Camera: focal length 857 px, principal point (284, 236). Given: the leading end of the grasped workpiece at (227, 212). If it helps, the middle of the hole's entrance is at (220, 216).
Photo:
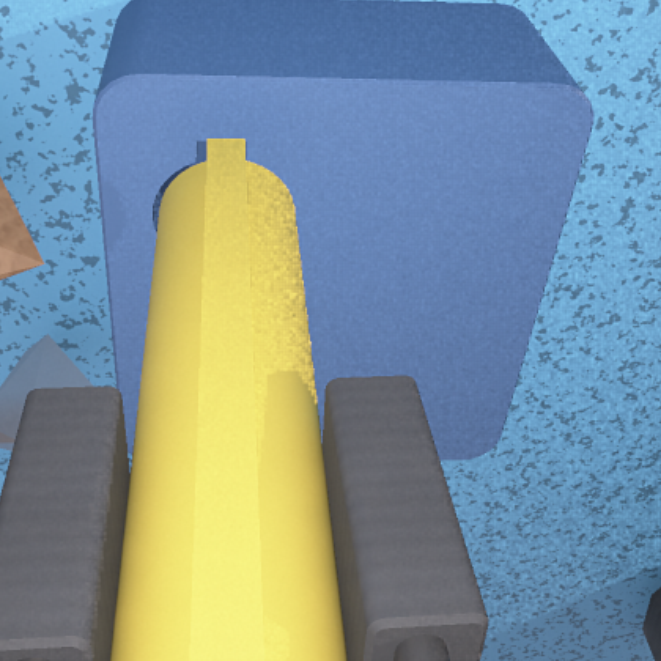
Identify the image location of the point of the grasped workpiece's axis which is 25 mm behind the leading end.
(228, 325)
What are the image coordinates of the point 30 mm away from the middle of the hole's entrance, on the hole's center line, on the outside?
(219, 338)
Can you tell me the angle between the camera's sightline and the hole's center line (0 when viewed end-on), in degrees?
35
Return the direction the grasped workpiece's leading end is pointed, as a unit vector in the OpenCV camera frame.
[-0.06, -0.59, 0.81]
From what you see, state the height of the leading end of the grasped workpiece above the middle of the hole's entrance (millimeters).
14
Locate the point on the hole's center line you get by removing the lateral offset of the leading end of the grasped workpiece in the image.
(220, 267)
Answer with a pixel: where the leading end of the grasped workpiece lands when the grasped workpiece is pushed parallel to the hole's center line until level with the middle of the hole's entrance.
(227, 163)
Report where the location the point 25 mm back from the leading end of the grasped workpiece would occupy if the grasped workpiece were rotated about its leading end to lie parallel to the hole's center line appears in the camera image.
(228, 325)
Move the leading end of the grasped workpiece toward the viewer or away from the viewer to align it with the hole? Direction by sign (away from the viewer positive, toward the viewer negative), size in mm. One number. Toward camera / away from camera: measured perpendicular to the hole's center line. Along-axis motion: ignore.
10
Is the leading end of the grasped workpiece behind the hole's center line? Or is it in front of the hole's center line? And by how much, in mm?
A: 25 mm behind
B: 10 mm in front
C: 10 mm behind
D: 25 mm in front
B
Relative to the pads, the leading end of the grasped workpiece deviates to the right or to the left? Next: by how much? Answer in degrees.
1° right
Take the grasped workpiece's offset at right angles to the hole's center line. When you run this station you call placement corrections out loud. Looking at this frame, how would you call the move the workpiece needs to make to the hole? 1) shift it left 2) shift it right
1
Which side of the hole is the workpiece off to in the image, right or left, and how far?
Right, 1 mm
